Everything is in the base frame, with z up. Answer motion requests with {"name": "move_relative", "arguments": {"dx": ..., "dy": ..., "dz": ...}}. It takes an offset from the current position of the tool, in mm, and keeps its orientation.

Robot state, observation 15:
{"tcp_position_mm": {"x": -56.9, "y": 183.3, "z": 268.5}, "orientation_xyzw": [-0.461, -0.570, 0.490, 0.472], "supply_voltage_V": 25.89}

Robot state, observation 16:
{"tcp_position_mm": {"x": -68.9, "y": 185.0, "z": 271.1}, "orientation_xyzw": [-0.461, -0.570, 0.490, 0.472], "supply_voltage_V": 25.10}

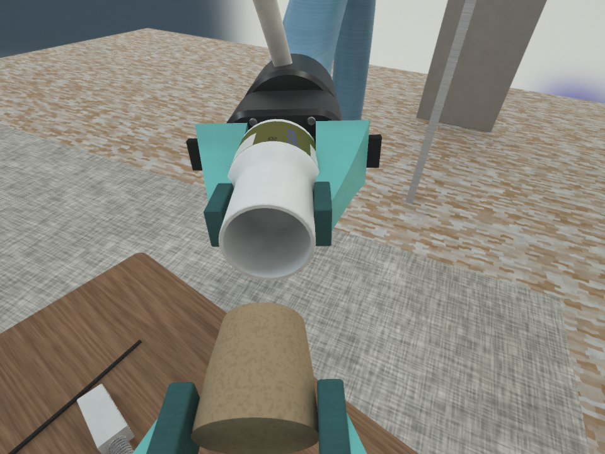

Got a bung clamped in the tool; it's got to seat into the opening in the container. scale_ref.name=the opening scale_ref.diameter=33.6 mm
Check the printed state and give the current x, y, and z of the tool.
{"x": -68.9, "y": 185.0, "z": 271.1}

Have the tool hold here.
{"name": "move_relative", "arguments": {"dx": 0.0, "dy": 0.0, "dz": 0.0}}

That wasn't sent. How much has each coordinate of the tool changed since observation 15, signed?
{"x": -12.0, "y": 1.7, "z": 2.6}
